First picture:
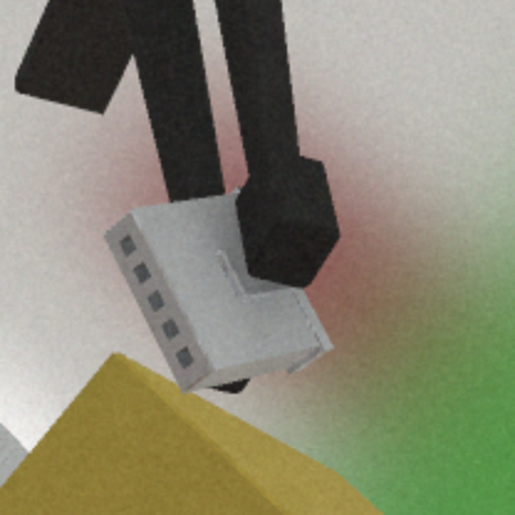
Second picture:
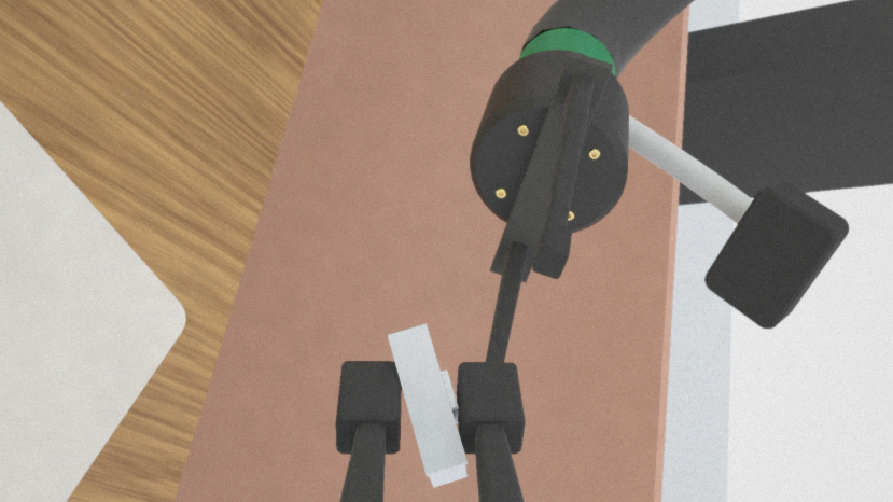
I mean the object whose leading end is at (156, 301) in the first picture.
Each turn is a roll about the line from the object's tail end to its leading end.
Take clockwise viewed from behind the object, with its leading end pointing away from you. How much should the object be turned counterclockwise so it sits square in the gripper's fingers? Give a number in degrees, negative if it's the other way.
-16
